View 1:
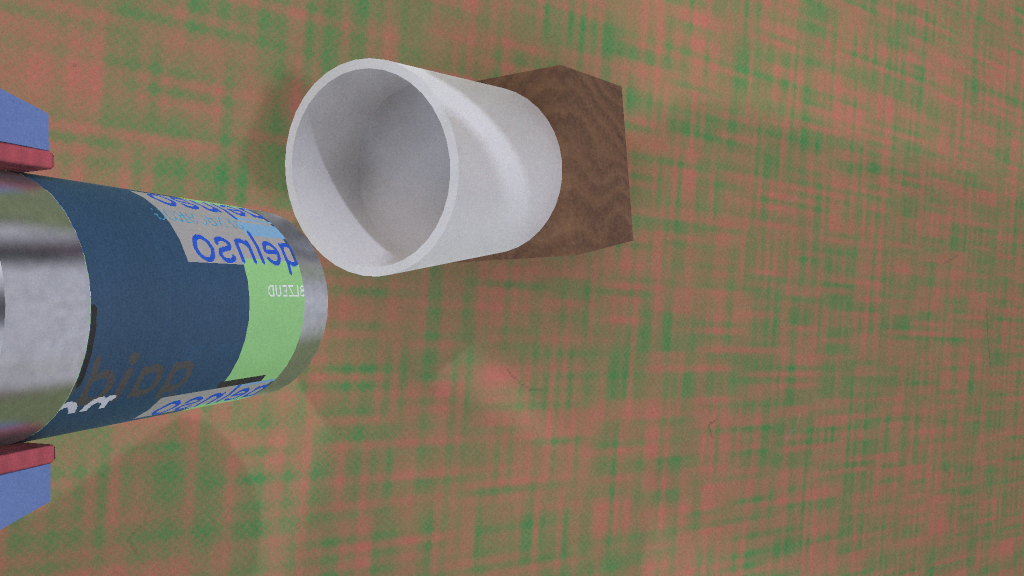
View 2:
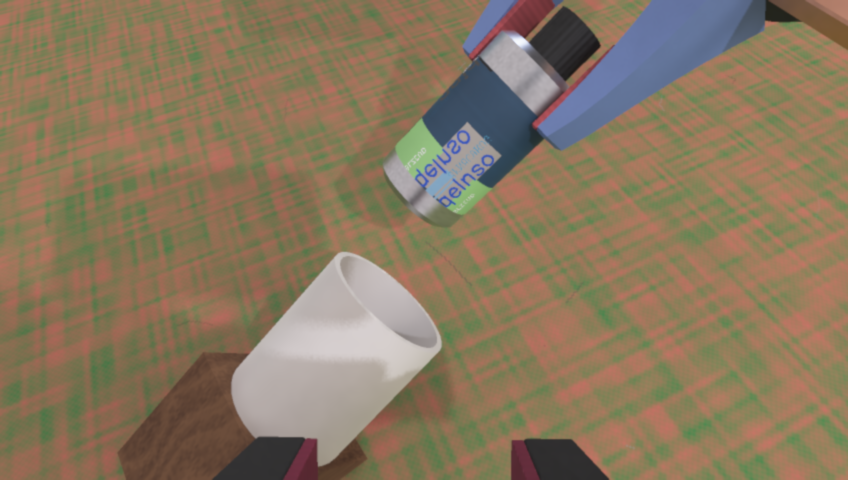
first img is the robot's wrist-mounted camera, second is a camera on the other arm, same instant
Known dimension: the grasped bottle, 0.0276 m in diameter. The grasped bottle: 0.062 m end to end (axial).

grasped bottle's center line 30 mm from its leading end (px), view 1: (78,305)
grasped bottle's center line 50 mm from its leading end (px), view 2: (545,63)
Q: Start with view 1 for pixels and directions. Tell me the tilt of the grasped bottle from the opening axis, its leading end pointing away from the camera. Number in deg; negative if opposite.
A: 6.7
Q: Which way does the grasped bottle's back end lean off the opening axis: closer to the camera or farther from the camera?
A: closer
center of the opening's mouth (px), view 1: (366,169)
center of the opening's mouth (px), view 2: (390,300)
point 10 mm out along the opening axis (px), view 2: (414,273)
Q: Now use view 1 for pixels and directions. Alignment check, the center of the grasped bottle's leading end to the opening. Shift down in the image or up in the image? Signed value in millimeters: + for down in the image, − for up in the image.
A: -20
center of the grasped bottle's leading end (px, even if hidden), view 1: (259,302)
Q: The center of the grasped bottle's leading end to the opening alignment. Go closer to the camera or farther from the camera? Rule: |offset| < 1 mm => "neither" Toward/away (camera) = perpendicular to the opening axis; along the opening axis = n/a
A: closer
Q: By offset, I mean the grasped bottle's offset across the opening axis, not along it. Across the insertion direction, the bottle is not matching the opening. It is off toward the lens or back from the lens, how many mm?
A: Back from the lens, 5 mm.
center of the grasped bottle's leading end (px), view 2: (414,196)
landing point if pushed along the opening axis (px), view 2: (362,255)
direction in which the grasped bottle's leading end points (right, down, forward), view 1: [0.36, 0.01, 0.93]
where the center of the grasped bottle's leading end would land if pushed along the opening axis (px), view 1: (357,282)
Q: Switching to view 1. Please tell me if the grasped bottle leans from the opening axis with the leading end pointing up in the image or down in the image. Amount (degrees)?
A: down, 7.8°
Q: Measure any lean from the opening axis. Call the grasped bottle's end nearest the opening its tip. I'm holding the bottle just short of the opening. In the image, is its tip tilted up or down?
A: Down
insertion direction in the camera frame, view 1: [0.45, -0.13, 0.88]
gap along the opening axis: 24 mm
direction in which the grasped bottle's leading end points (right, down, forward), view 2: [-0.68, 0.65, 0.33]
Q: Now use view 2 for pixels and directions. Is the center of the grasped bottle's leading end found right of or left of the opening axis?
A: left
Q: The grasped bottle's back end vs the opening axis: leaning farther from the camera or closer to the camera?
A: closer
